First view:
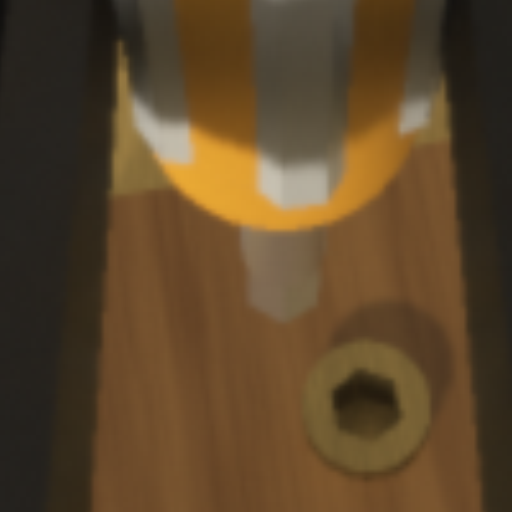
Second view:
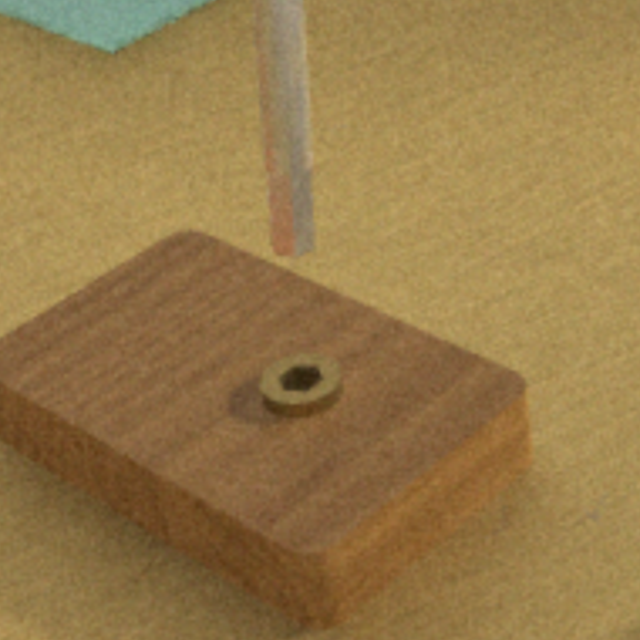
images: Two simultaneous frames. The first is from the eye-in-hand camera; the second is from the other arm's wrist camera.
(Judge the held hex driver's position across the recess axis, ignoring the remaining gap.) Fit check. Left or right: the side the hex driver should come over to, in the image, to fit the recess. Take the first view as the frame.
Right
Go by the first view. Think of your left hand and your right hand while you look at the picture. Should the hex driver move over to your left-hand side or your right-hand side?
It should move over to the right-hand side.
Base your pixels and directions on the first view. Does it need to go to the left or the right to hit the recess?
right
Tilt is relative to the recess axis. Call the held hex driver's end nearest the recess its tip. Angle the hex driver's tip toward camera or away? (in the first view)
toward
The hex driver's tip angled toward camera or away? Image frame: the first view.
away
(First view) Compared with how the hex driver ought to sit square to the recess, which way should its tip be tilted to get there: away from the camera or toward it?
Toward it
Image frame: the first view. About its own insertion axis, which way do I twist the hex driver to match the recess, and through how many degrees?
Counterclockwise, through 9 degrees.
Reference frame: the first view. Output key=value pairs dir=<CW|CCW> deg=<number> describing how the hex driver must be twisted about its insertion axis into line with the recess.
dir=CCW deg=9
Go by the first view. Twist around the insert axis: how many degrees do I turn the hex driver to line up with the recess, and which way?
9°, counterclockwise
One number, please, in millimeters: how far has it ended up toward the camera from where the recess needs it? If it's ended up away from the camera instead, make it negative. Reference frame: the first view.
-2 mm
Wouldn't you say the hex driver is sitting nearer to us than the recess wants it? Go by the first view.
No
